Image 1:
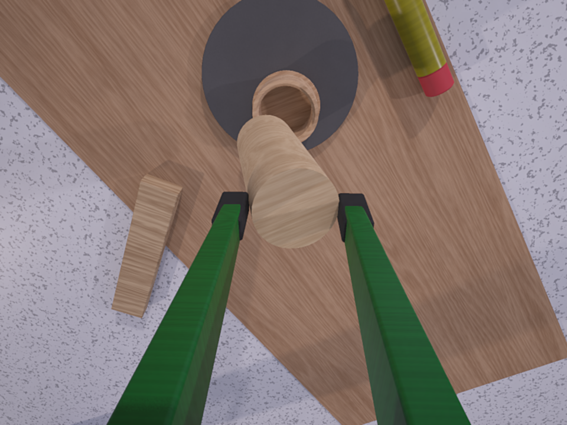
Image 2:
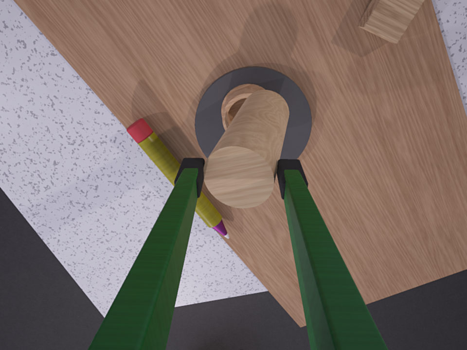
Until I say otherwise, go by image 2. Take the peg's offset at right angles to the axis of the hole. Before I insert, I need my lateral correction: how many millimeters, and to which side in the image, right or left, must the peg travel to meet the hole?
12.0 mm, left

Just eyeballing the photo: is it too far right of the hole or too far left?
It's too far right.

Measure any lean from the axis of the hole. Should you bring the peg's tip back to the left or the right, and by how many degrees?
The left, 11.9°

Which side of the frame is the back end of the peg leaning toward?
Left

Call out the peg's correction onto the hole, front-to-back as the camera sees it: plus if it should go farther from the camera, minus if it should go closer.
+9.3 mm

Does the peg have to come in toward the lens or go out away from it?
out
